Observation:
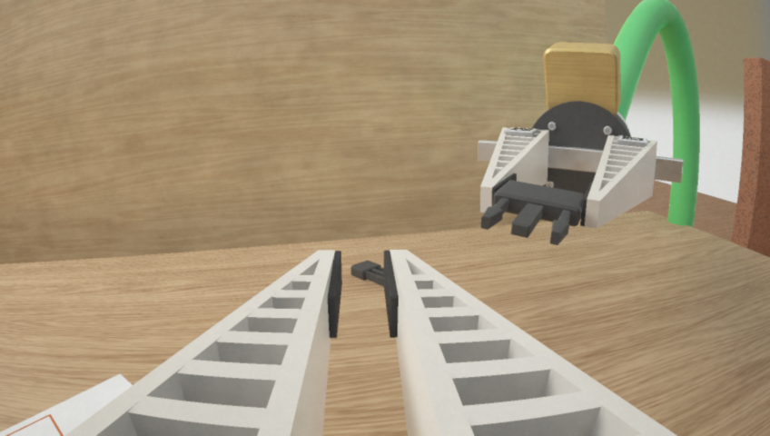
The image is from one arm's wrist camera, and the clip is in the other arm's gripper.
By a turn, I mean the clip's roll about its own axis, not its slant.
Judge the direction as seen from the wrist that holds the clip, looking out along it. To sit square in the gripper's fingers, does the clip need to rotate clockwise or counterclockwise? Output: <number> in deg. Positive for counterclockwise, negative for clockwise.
-4

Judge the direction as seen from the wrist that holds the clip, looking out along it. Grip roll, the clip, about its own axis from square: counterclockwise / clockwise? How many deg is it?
Counterclockwise, 4 degrees

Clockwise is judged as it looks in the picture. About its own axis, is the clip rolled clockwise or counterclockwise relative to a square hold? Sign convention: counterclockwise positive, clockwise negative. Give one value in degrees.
-4
